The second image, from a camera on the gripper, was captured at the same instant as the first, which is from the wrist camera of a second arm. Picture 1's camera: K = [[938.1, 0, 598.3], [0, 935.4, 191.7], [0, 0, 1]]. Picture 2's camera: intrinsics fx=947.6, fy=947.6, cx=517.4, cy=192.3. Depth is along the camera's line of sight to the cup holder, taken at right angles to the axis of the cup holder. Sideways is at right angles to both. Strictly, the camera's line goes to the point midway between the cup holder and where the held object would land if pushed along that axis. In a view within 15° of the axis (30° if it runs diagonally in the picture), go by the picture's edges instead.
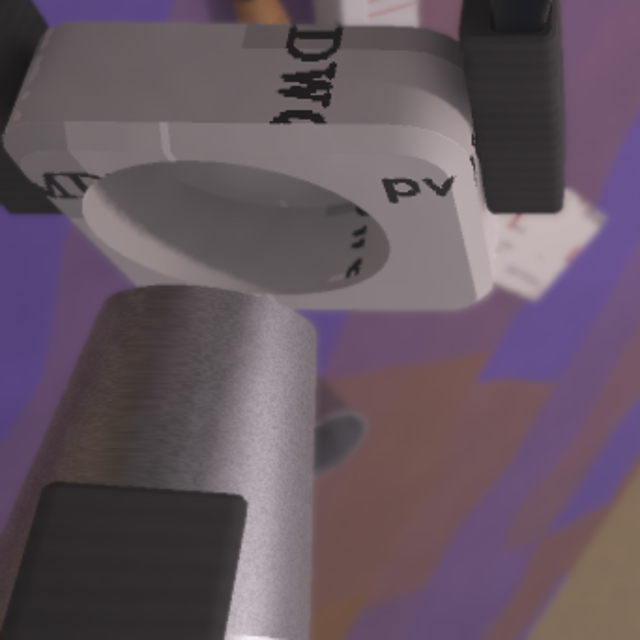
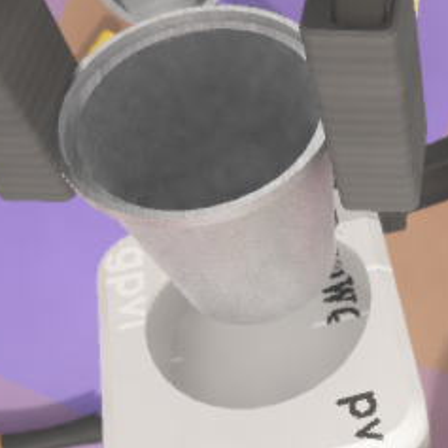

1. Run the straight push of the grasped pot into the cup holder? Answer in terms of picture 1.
Yes. It's lined up and straight, so guide it straight in.
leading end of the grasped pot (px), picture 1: (212, 325)
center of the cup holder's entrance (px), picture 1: (242, 236)
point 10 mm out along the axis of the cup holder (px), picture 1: (227, 308)
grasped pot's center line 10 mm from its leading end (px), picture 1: (194, 407)
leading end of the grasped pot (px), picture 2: (258, 256)
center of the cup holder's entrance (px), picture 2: (259, 304)
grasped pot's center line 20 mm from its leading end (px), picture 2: (228, 180)
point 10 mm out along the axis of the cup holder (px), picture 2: (246, 273)
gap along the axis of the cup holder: 13.4 mm
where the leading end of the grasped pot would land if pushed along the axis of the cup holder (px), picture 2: (275, 299)
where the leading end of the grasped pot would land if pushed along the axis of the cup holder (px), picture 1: (233, 227)
